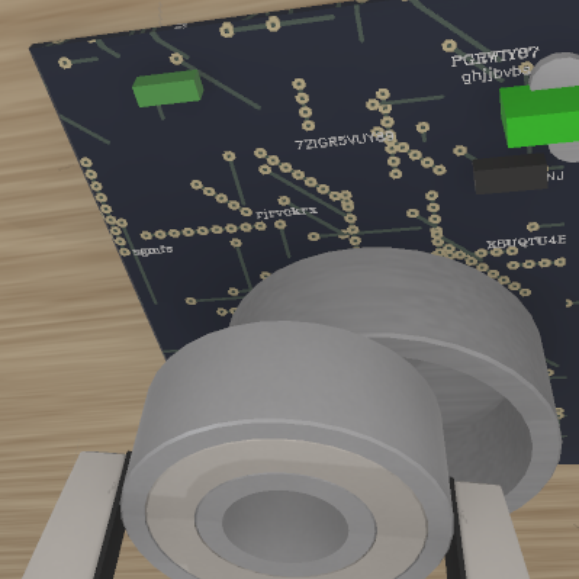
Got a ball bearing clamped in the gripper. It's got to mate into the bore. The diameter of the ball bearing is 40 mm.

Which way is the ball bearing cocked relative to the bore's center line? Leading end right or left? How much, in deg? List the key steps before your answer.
Leading end at (292, 425)
10 mm back along its center line: (287, 496)
If it were straight, that would be at (284, 498)
The difference has a component of 2.5 px right
At about 8.04 px/mm, that's 2.5 / 8.04 = 0.3 mm
Its rear end leans asin(0.3 / 10) = 2° that way, so its leading end points left
=> 2° left
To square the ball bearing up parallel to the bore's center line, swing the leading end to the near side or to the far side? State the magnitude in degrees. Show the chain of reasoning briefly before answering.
If it were straight, the ball bearing would be seen about 57° from end-on
It's seen about 54° from end-on
Its rear end leans 57 - 54 = 3° to the near side, so its leading end points to the far side
=> 3° to the near side
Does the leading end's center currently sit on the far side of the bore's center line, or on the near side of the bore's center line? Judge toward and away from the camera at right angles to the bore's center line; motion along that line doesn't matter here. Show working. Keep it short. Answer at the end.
Leading end at (292, 425), bore at (381, 449)
Gap along the axis ≈ 1.4 mm
Pushed straight in, it lands at (292, 416)
Its miss has a component of 26.4 px to the near side
Scale that way ≈ 4.24 px/mm
Offset = 26.4 / 4.24 = 6.2 mm
=> near side
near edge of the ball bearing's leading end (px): (291, 321)
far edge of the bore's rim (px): (374, 525)
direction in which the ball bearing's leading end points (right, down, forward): [0.06, -0.51, 0.86]
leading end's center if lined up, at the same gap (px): (381, 459)
